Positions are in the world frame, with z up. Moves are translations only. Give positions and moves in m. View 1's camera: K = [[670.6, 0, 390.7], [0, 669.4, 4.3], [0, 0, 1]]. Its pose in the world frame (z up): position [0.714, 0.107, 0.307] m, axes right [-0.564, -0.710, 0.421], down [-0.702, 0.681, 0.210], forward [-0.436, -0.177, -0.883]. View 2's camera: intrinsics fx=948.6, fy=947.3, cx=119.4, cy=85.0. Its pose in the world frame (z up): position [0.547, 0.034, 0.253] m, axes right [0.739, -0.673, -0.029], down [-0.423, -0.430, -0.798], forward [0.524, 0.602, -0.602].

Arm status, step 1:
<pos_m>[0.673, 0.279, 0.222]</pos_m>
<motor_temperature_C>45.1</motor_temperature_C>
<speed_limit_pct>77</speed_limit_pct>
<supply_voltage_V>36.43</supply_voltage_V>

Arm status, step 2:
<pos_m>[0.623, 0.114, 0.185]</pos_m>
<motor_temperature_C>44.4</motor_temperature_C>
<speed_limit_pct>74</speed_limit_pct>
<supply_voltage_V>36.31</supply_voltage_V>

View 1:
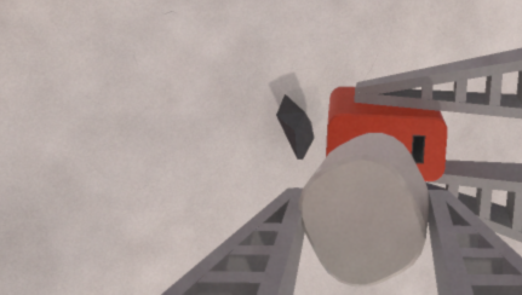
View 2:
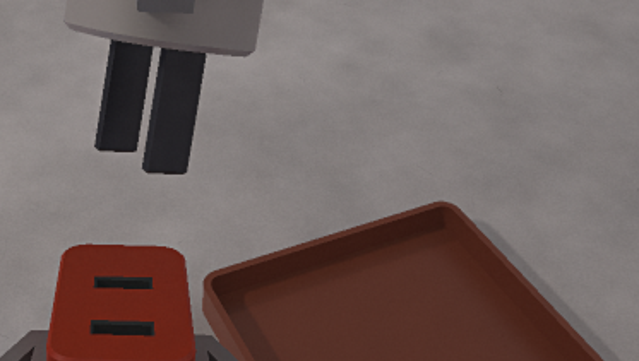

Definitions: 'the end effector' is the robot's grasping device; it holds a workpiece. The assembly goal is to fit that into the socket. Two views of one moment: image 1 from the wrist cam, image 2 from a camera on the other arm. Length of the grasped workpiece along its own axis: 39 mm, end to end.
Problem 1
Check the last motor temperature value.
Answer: 44.4 C
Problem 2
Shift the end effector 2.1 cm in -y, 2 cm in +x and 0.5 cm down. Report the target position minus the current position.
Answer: [0.020, -0.021, -0.005]
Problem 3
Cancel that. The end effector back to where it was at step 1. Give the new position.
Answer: [0.673, 0.279, 0.222]
